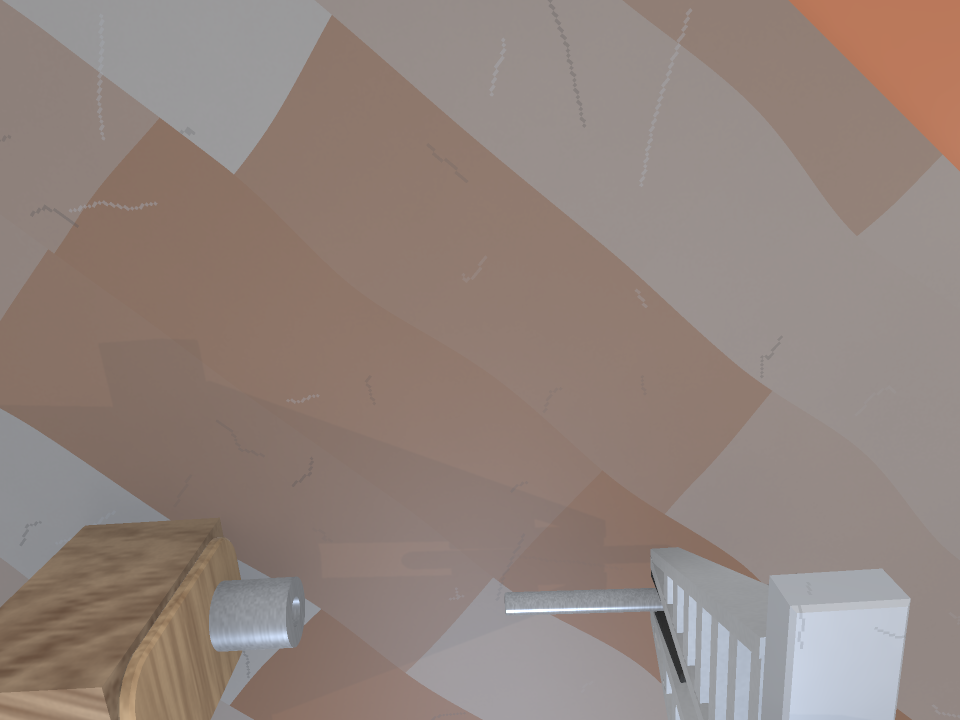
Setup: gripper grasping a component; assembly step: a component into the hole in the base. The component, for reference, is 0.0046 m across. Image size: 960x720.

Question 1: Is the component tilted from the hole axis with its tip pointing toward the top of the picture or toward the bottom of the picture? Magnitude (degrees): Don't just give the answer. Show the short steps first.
Tip at (504, 603)
30 mm back along its center line: (650, 599)
If it were straight, that would be at (651, 595)
The difference has a component of 3.7 px toward the bottom of the picture
At about 5.18 px/mm, that's 3.7 / 5.18 = 0.7 mm
Its back end leans asin(0.7 / 30) = 1° that way, so its tip points toward the top of the picture
=> Up, 1 degree
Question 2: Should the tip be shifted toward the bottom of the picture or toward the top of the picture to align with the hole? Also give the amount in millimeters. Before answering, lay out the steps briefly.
Tip at (504, 603), hole at (295, 611)
Gap along the axis ≈ 44.0 mm
Pushed straight in, it lands at (292, 615)
Its miss has a component of 4.0 px toward the bottom of the picture
Scale that way ≈ 5.09 px/mm
Offset = 4.0 / 5.09 = 0.8 mm
=> Up, 0.8 mm
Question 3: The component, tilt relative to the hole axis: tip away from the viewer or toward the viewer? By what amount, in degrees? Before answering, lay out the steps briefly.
If it were straight, the component would be seen about 90° from end-on
It's seen about 91° from end-on
Its back end leans 91 - 90 = 1° away from the viewer, so its tip points toward the viewer
=> Toward, 1 degree
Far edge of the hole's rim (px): (299, 611)
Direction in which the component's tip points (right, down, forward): [-1.00, 0.03, 0.01]
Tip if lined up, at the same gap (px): (504, 599)
